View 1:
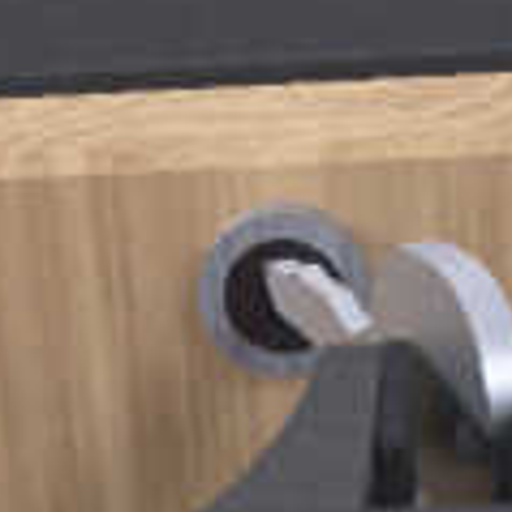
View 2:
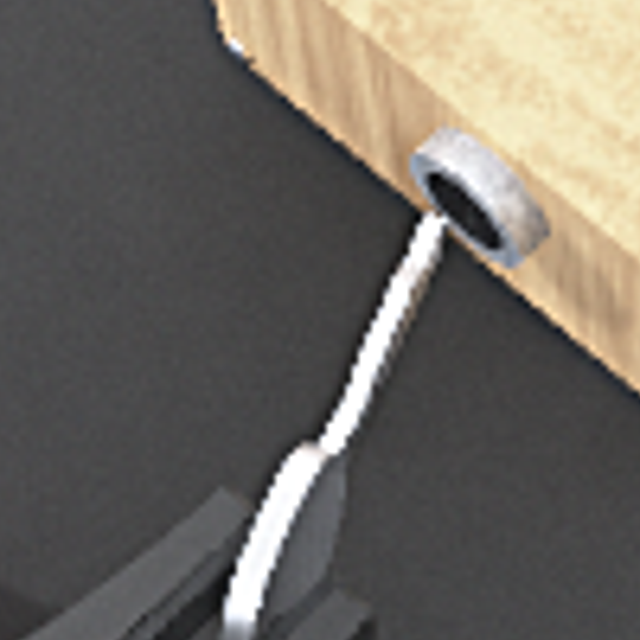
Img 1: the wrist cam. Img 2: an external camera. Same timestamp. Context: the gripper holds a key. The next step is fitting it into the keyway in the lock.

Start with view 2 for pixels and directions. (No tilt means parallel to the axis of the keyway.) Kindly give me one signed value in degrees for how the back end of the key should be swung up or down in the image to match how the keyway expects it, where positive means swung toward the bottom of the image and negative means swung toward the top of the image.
-21°

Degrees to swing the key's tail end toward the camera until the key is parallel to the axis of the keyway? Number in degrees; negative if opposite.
-8

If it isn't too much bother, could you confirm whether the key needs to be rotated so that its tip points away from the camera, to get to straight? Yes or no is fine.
No

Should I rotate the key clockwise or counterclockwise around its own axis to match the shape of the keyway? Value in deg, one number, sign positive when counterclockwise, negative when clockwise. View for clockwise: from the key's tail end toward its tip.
1

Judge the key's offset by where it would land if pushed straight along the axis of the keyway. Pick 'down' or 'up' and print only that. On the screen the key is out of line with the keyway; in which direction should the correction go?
down

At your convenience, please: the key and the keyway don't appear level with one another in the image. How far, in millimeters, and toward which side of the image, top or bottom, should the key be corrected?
Toward the bottom, 1.4 mm

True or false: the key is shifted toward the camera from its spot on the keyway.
True

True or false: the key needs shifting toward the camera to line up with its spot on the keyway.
False

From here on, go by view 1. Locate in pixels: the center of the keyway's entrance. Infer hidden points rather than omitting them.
x=283, y=296

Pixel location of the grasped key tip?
x=277, y=270

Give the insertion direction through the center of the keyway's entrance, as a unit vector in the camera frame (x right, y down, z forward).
[0.01, -0.31, 0.95]

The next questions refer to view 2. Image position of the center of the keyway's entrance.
x=464, y=211

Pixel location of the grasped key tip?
x=436, y=220

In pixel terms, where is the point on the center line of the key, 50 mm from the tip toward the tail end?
x=265, y=606

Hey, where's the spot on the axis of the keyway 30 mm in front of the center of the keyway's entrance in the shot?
x=279, y=388

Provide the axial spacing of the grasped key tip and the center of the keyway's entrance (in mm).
4.2 mm

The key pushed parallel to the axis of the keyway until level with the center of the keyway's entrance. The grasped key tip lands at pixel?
x=462, y=195

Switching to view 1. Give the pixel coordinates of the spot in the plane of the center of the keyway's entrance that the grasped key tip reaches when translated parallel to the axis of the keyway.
x=280, y=258

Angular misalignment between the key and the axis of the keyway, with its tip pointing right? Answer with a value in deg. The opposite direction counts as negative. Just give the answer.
-21

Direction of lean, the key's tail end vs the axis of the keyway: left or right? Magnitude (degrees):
Right, 21°
